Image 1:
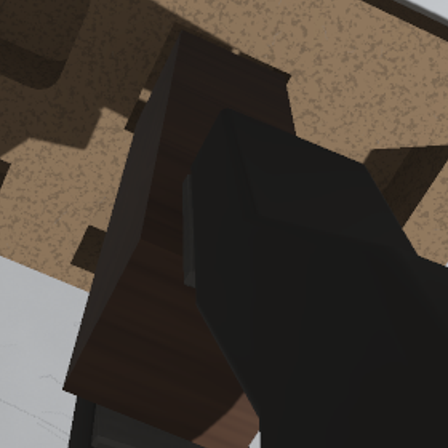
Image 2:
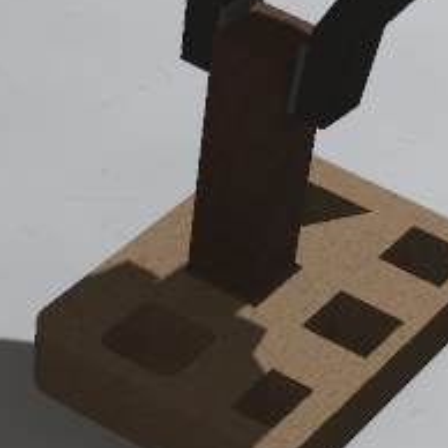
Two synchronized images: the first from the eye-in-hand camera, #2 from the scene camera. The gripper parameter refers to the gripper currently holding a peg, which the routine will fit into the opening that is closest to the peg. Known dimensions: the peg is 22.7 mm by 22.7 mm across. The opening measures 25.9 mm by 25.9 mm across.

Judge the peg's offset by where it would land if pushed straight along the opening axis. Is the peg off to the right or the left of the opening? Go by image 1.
It's off to the right.

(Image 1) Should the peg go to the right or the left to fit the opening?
It should go to the left.

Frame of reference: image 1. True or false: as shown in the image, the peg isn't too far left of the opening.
True

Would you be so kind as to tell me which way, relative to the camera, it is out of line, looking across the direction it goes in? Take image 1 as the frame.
Toward the camera

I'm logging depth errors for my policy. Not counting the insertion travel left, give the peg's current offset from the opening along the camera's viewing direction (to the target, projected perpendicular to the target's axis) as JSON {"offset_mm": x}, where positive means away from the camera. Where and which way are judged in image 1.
{"offset_mm": -0.7}

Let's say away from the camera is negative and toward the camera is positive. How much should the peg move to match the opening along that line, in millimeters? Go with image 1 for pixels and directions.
-0.7 mm
